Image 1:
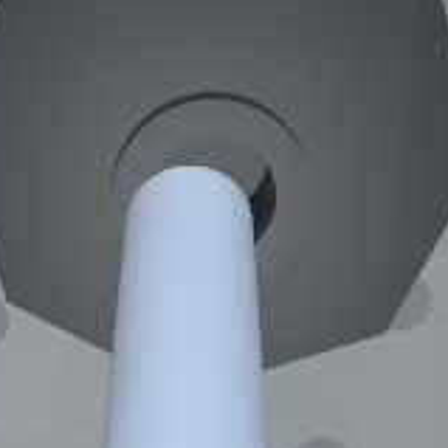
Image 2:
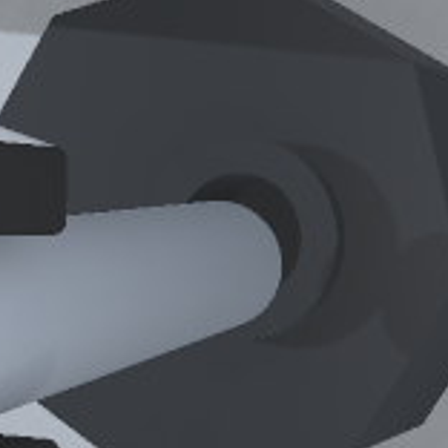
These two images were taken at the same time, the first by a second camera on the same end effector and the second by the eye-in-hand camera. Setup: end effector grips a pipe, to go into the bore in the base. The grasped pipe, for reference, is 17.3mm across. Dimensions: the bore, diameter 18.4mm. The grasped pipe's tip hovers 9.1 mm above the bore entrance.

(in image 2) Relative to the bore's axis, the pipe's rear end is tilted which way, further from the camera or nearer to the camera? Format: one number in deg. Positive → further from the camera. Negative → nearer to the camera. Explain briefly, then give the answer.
Tip at [218, 264]
50 mm back along its center line: [97, 292]
If it were straight, that would be at [60, 272]
The difference has a component of 35.3 px nearer to the camera
At about 8.31 px/mm, that's 35.3 / 8.31 = 4.2 mm
Its rear end leans asin(4.2 / 50) = 5° that way, so its tip points further from the camera
Answer: -5

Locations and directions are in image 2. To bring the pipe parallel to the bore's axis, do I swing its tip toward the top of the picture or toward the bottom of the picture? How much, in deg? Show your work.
Tip at [218, 264]
50 mm back along its center line: [97, 292]
If it were straight, that would be at [60, 272]
The difference has a component of 20.7 px toward the bottom of the picture
At about 9.16 px/mm, that's 20.7 / 9.16 = 2.3 mm
Its rear end leans asin(2.3 / 50) = 3° that way, so its tip points toward the top of the picture
Answer: 3° down

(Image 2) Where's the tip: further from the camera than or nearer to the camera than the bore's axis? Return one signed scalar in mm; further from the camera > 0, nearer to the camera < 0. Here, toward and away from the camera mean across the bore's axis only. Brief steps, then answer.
Image 2: tip at [218, 264], bore at [238, 237]
Image 1: tip at [189, 225], bore at [212, 197]
Let g be the gap along the axis, d the offset away from image 2's camera, and s the offset downward in image 2
s ≈ 3.6 mm
In image 2 it looks 2.7 mm out along the axis: 0.33 g + 0.94 d - 0.02 s = 2.7
In image 1 it looks 3.2 mm out along the axis: 0.33 g - 0.94 d - 0.02 s = 3.2
Solving: g = 9.2 mm, d = -0.3 mm
Answer: -0.3
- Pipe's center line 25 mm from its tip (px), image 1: [187, 315]
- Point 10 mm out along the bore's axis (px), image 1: [215, 222]
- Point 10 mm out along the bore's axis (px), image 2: [213, 238]
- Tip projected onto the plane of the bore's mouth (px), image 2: [241, 263]
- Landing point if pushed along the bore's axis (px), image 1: [187, 202]

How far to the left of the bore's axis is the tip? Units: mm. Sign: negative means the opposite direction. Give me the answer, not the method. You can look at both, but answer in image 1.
+3.6

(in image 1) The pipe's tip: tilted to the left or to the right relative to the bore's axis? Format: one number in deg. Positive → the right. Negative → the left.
+3

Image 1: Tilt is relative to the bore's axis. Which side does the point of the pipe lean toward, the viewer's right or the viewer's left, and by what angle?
The viewer's right, 3°
